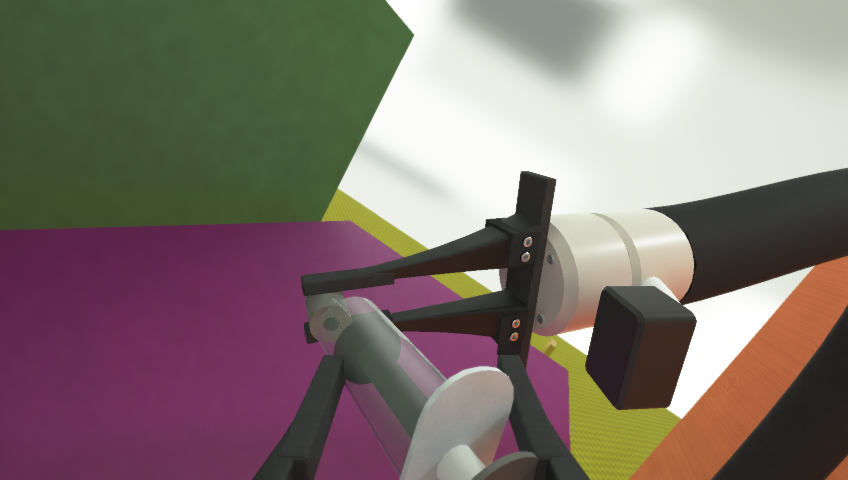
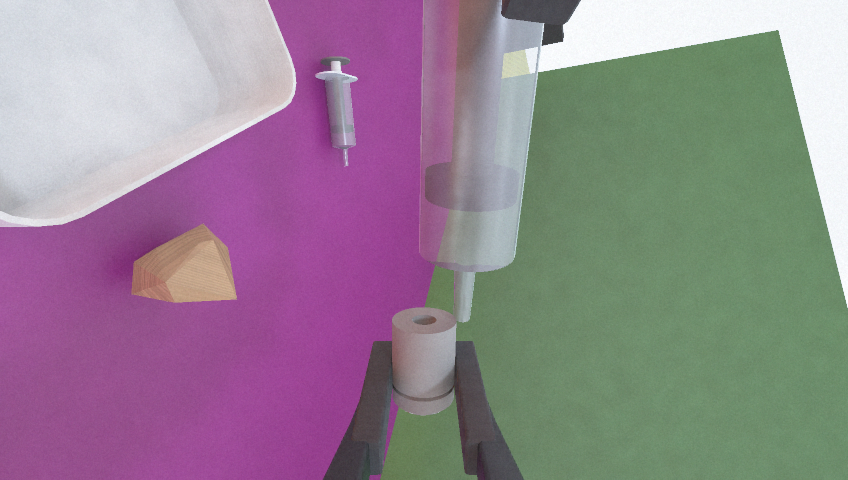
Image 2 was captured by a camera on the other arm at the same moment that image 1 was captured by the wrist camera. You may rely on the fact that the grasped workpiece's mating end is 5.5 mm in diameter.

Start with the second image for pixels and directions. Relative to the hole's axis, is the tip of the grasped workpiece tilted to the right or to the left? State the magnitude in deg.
1° left
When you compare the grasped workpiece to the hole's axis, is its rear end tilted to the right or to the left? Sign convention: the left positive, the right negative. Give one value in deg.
-1
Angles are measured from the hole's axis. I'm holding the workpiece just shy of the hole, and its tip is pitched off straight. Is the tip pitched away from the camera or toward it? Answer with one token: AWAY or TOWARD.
AWAY
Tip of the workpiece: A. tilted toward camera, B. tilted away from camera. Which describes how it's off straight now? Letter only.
B
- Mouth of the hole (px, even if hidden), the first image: [331, 324]
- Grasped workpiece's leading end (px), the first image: [332, 303]
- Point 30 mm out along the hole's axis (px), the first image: [342, 367]
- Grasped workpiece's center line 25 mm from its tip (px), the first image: [354, 333]
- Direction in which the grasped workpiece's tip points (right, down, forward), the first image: [-0.51, -0.30, 0.81]
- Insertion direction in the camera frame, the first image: [-0.34, -0.32, 0.88]
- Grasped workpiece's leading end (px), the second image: [461, 317]
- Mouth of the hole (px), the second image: [424, 319]
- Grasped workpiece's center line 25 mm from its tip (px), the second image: [467, 231]
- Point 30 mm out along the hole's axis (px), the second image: [425, 209]
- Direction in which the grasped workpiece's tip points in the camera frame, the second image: [-0.02, 0.91, 0.41]
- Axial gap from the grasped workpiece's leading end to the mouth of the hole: 1.0 mm
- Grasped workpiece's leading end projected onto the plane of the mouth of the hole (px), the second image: [461, 320]
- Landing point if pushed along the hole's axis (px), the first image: [331, 302]
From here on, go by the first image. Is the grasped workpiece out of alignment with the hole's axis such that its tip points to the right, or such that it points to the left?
Left
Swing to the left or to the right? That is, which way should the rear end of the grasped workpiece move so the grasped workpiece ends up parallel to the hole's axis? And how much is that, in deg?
11° left
